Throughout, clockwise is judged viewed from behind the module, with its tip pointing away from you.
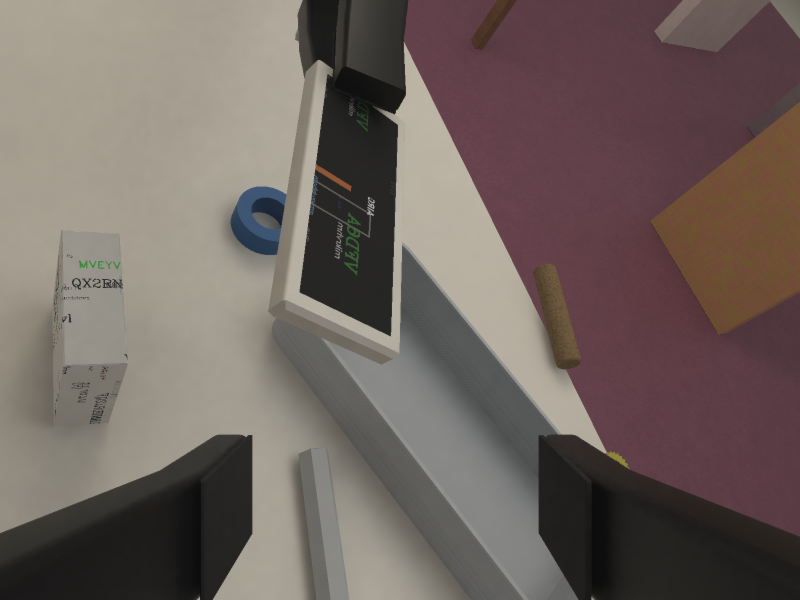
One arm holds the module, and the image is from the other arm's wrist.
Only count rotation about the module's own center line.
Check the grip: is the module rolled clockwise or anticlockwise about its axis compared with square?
Anticlockwise

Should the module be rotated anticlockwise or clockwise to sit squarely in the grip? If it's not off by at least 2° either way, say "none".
Clockwise
